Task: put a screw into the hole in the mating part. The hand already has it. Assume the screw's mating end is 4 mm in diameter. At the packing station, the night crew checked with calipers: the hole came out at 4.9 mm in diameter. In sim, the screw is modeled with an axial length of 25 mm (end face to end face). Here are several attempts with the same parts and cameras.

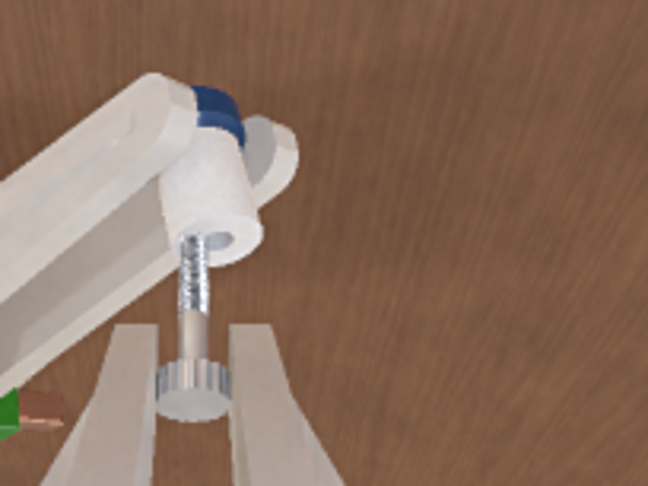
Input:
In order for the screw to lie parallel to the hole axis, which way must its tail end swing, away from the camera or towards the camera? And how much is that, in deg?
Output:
away, 4.1°
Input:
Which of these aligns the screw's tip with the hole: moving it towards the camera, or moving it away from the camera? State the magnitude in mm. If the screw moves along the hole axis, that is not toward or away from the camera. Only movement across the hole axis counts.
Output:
away, 2 mm
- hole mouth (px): [217, 241]
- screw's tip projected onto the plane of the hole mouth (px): [192, 238]

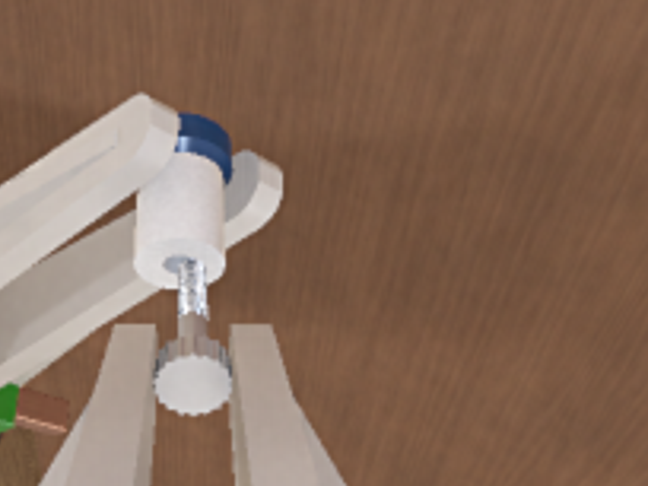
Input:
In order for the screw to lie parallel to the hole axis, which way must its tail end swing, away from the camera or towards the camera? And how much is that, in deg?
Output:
away, 21.6°
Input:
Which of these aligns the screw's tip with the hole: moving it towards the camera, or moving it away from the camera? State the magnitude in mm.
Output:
0 mm
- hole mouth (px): [179, 264]
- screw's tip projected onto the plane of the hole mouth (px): [192, 265]

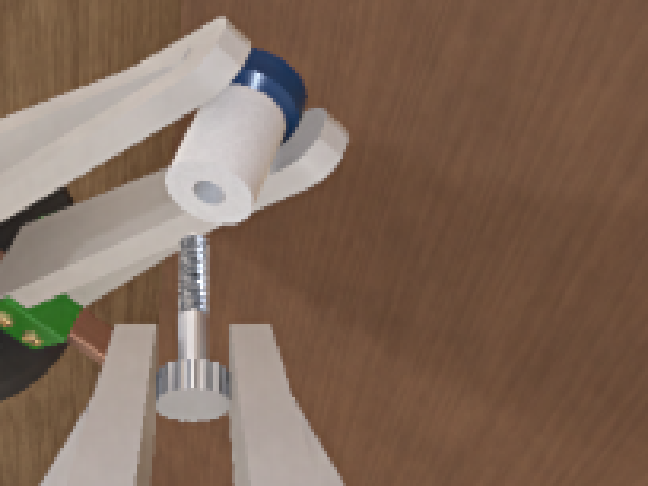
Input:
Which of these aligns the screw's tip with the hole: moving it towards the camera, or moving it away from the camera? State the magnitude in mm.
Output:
towards, 3 mm
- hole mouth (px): [209, 193]
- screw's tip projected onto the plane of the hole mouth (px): [209, 205]

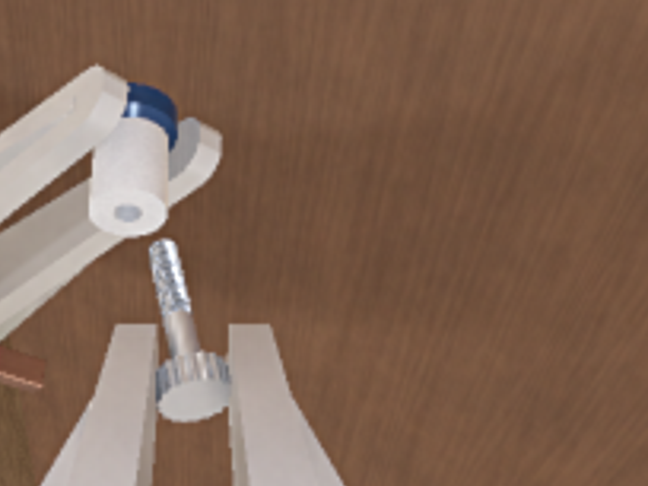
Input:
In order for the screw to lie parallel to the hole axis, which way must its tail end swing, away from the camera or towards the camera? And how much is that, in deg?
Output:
away, 5.6°
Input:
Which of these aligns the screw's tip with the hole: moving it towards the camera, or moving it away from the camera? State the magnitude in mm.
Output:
away, 18 mm
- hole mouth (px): [127, 213]
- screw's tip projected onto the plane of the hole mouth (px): [165, 142]

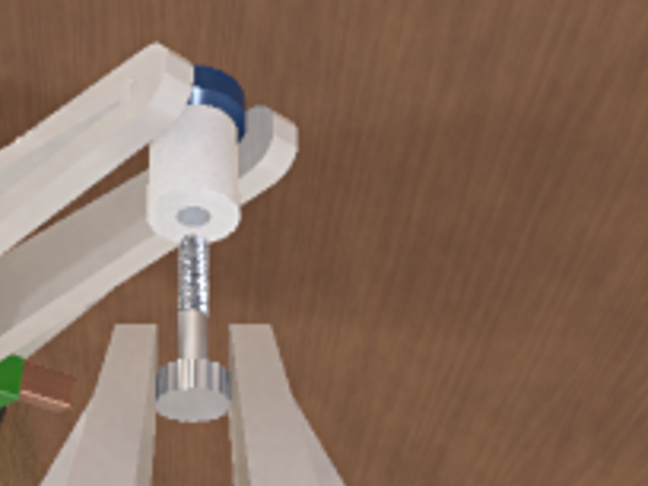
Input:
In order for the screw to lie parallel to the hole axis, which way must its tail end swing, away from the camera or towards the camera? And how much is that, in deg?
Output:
0.0°
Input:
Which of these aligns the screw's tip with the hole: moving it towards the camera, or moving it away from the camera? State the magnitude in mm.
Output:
0 mm
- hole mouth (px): [193, 217]
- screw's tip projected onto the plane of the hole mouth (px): [193, 217]

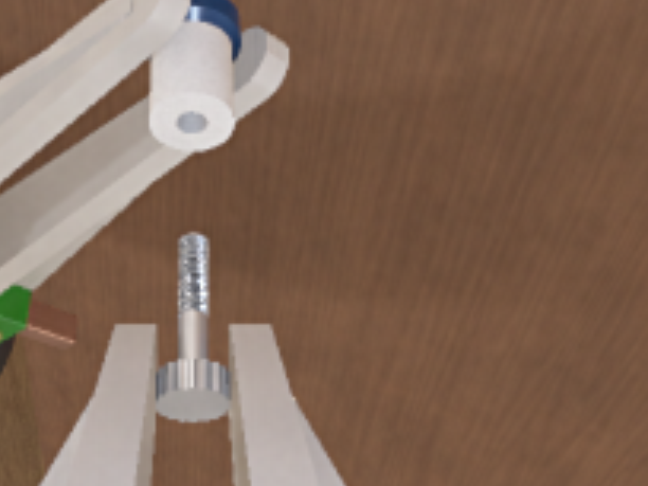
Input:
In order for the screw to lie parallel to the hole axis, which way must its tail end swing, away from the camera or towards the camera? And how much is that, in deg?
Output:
0.0°
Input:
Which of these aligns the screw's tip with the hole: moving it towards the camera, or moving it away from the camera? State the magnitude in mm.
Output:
0 mm
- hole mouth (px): [191, 122]
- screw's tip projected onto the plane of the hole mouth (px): [193, 122]

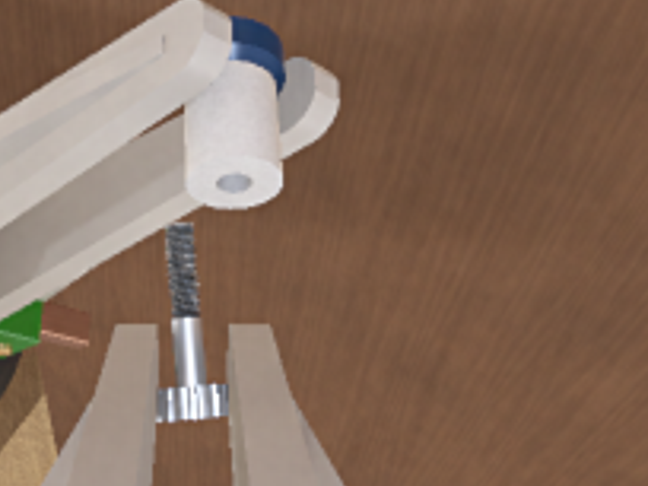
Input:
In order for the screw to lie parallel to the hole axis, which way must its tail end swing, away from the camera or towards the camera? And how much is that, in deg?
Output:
towards, 19.5°
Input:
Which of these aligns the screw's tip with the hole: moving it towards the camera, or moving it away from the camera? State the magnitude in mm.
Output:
0 mm
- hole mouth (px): [234, 183]
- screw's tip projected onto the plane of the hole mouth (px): [178, 186]

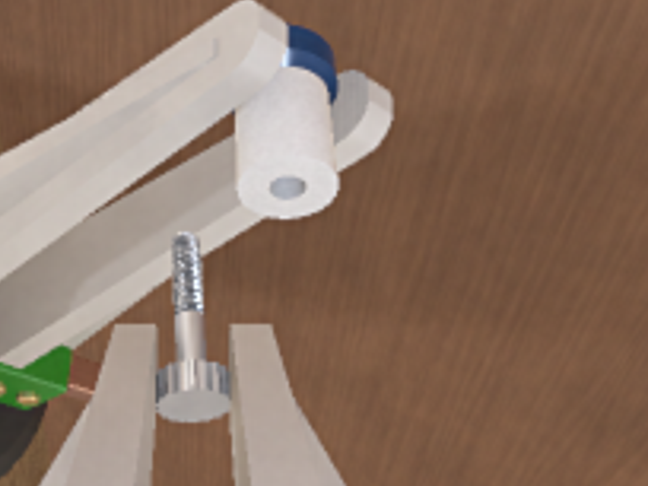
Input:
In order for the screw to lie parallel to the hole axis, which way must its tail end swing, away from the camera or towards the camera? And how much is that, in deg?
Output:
towards, 1.2°
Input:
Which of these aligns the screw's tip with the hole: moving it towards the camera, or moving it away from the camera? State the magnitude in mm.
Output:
towards, 10 mm
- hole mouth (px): [287, 188]
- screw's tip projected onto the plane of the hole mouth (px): [185, 239]
